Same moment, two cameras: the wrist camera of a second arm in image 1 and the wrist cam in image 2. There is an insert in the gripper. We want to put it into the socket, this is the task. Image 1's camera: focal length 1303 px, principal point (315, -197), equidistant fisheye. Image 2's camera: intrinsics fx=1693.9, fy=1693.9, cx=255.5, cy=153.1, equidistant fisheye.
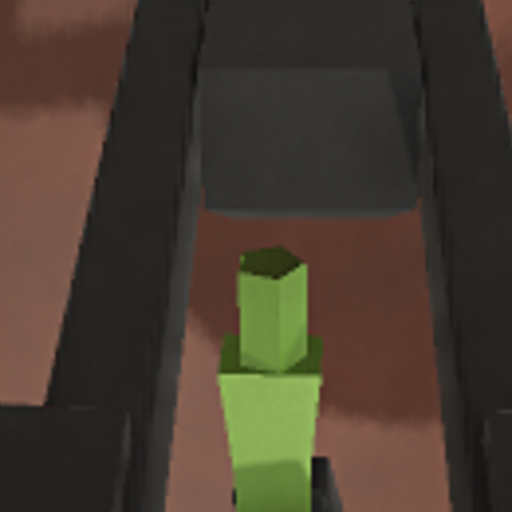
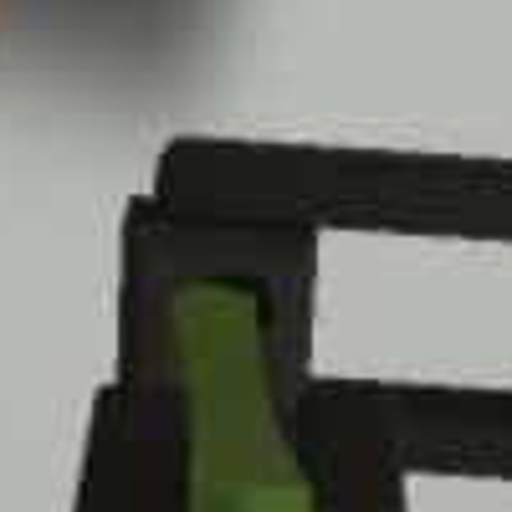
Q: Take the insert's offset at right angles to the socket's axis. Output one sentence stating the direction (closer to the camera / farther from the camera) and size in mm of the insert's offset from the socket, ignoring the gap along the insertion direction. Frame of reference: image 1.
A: The insert is 3 mm farther from the camera.
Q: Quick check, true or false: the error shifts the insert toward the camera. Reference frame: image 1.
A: False
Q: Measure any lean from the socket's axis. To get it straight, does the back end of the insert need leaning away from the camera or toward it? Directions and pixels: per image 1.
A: Away from the camera
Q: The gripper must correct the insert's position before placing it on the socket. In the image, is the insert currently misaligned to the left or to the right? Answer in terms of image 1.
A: To the left
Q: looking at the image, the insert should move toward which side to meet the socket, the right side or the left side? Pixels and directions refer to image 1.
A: the right side
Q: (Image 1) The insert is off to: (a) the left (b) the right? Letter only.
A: a
